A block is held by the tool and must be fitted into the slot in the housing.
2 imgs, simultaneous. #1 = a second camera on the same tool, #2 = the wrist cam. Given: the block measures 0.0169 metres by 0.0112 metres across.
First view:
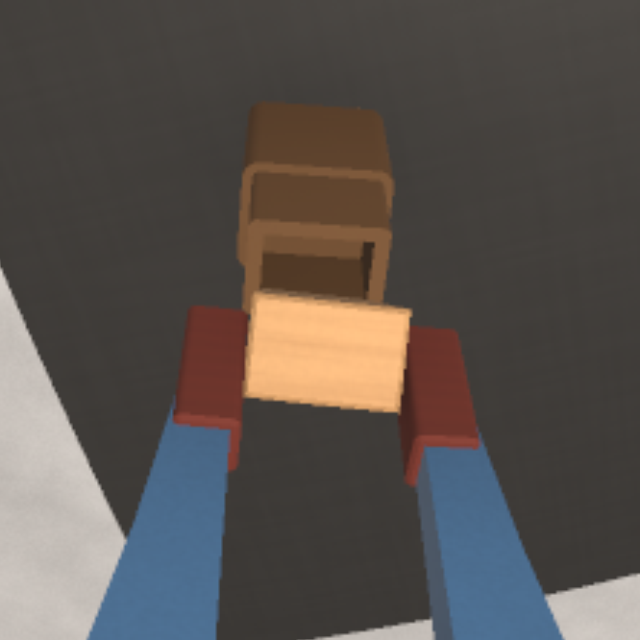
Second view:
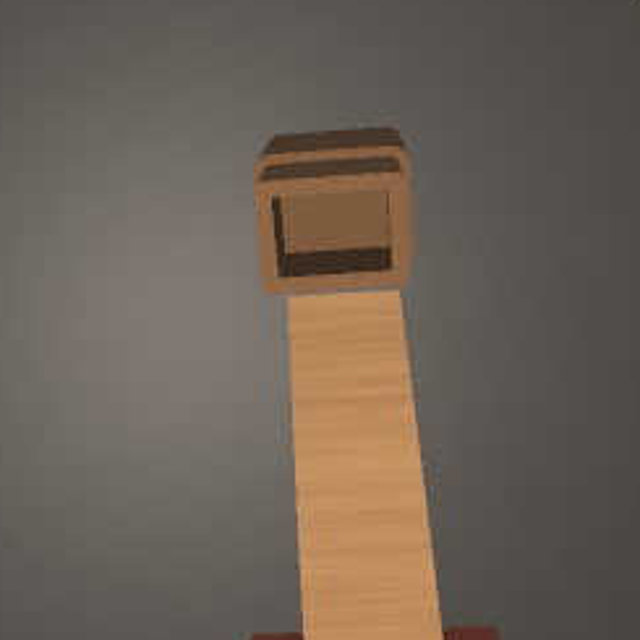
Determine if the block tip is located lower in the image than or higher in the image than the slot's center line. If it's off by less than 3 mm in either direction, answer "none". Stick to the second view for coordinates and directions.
lower
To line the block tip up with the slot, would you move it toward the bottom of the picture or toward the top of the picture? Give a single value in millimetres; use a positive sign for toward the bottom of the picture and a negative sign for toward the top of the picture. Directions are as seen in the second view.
-6.5
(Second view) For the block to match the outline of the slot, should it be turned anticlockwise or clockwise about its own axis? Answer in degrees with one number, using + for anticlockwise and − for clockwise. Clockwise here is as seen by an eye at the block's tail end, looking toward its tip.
2
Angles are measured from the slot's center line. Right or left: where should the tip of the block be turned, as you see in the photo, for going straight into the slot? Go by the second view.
right
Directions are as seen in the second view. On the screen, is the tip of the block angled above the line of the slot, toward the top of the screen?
Yes
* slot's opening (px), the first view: x=315, y=272
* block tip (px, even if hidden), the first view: x=310, y=327
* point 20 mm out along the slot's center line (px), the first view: x=317, y=332
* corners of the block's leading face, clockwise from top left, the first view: x=266, y=291, x=361, y=302, x=354, y=362, x=260, y=352
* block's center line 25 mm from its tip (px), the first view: x=315, y=334
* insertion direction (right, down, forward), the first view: [-0.02, -0.43, 0.90]
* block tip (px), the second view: x=344, y=314
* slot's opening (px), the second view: x=332, y=234
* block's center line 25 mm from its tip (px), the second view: x=355, y=448
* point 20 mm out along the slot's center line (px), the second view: x=330, y=261
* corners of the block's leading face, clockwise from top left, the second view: x=291, y=296, x=395, y=289, x=394, y=331, x=295, y=338
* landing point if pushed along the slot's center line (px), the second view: x=345, y=268
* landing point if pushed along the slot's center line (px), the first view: x=309, y=242
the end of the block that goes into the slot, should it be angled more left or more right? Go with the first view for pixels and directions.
right
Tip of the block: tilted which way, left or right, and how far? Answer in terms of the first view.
2° to the left
